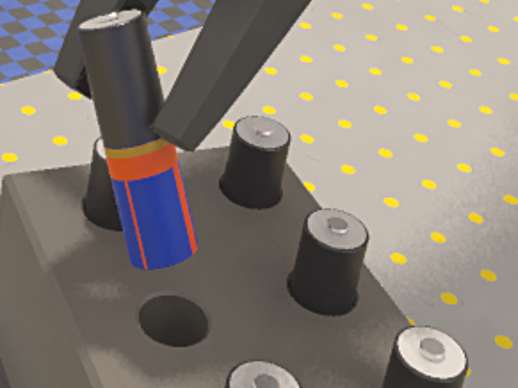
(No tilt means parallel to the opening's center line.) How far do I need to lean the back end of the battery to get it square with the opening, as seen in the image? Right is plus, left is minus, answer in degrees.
23°
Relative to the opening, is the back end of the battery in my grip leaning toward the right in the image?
No
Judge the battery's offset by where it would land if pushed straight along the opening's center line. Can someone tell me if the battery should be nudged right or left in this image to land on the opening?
It should be nudged right.
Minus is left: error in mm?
-4.2 mm
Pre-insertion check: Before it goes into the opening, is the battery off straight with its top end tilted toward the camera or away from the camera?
Its top end is tilted 16° away from the camera.
